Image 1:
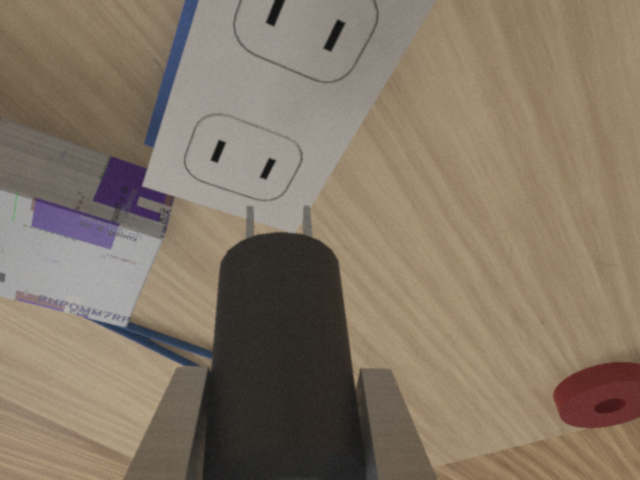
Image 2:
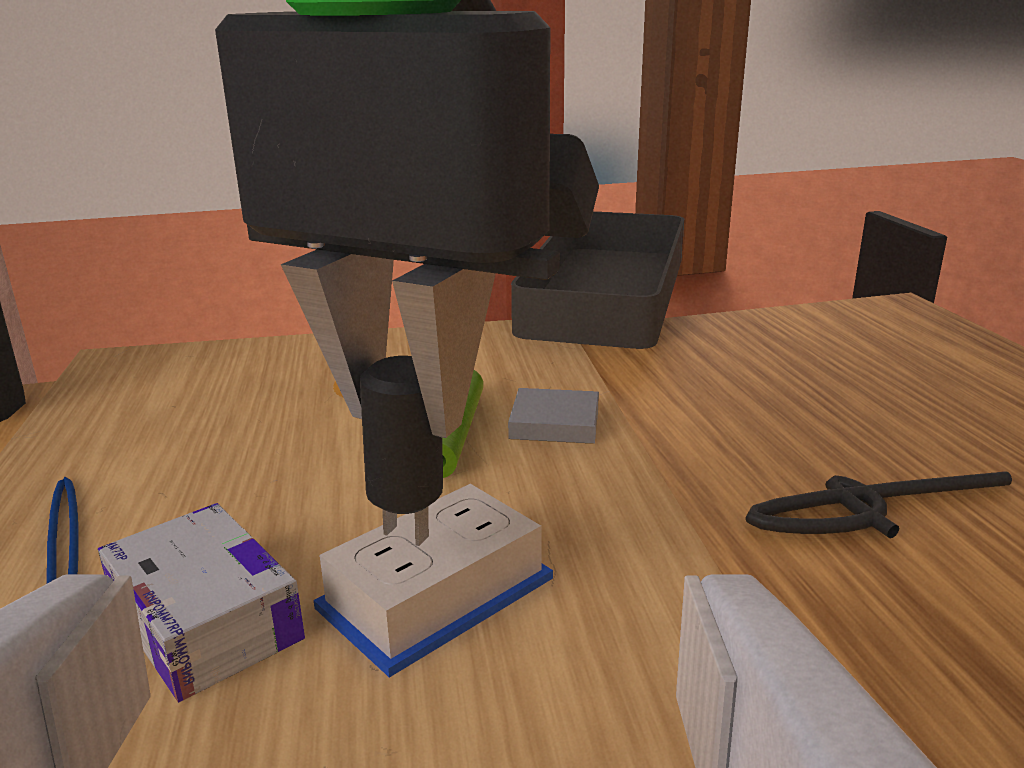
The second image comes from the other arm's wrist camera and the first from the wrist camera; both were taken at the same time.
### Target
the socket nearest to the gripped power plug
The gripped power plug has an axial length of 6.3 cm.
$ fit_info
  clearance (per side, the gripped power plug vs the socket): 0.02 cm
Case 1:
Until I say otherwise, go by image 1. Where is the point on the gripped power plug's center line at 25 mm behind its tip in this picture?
(280, 300)

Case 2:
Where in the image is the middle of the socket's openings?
(243, 160)

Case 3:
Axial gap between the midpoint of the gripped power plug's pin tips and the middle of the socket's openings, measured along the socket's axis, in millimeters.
15.0 mm

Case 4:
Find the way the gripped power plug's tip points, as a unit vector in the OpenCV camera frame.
[-0.07, -0.70, 0.71]

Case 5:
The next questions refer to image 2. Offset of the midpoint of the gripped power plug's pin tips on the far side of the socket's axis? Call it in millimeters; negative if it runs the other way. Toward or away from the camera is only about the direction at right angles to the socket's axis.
-8.5

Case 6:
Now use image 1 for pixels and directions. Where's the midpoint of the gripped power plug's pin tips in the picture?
(278, 215)

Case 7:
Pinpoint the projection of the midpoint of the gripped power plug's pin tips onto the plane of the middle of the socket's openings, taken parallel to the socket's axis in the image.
(280, 174)

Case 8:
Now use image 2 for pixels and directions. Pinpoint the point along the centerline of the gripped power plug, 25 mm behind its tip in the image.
(404, 473)

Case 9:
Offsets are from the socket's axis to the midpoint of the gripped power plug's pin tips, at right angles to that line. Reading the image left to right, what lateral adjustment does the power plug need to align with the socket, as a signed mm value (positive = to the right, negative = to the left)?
-5.0 mm

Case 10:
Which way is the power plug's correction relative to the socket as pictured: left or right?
Left

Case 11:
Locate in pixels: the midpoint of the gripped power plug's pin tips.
(406, 536)

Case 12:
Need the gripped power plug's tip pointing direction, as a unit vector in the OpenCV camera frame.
[-0.03, 0.90, 0.44]

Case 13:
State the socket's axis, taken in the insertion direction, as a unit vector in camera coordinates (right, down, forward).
[0.01, 0.91, 0.42]

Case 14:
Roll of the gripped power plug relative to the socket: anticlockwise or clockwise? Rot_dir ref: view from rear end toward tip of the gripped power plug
anticlockwise

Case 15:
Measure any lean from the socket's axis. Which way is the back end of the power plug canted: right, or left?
It's canted right.

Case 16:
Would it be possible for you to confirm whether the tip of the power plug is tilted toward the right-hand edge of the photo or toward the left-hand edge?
It is tilted toward the left-hand edge.

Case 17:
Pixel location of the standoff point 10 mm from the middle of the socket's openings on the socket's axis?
(391, 535)

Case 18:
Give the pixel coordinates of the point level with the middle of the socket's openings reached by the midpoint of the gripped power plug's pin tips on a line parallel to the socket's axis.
(409, 572)

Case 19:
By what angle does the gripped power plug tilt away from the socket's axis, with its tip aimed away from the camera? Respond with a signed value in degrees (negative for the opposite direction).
+1

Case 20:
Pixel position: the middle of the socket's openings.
(393, 559)

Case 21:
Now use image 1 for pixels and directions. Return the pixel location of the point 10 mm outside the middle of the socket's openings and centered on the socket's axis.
(240, 186)
